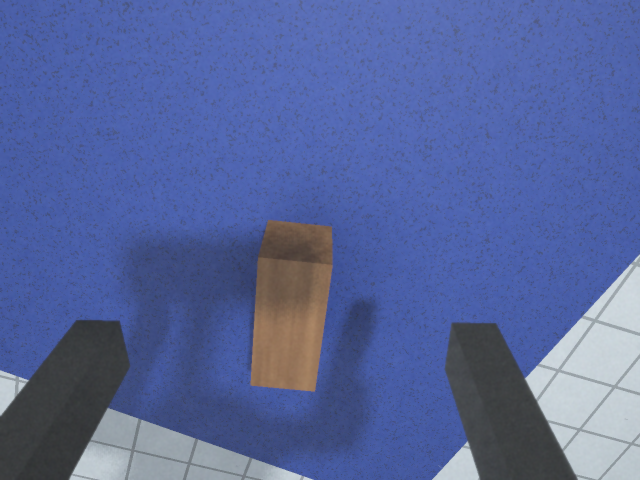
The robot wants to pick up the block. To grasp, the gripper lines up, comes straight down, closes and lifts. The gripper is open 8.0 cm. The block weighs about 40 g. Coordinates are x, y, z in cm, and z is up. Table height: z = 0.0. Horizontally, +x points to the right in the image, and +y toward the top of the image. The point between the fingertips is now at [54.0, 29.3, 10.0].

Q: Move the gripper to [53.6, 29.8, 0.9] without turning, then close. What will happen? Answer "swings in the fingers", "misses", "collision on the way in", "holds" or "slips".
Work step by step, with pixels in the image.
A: Open fingertips: [198, 193] and [390, 193]
Their height above the table: 0.9 cm
Way in: clear.
Between the pads: nothing. They close 0.9 cm to the side of it.
Answer: misses
